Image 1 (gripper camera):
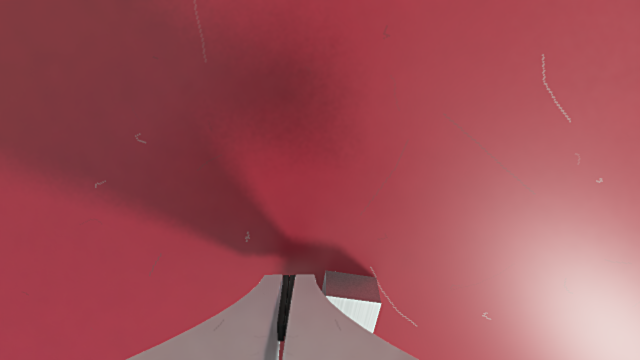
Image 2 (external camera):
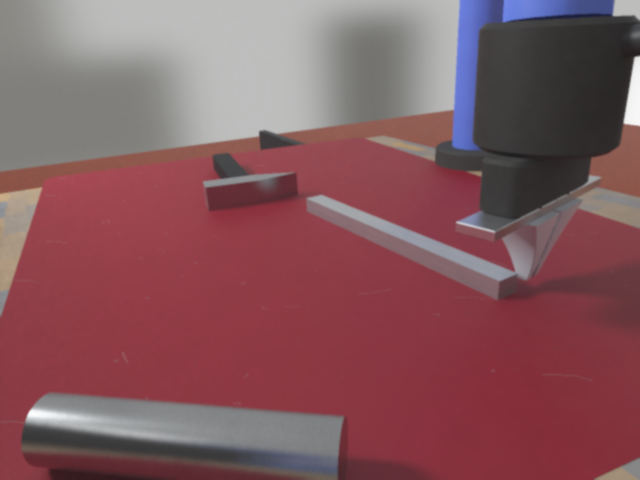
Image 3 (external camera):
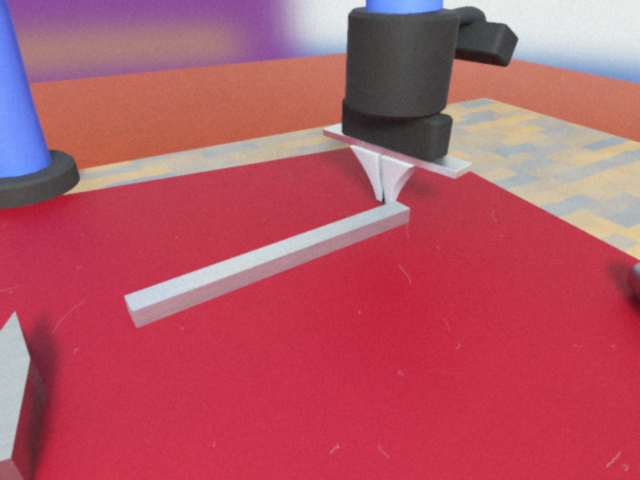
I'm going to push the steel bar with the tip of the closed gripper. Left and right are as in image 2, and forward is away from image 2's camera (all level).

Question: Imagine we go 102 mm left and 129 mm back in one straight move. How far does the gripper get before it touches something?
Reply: About 3 mm
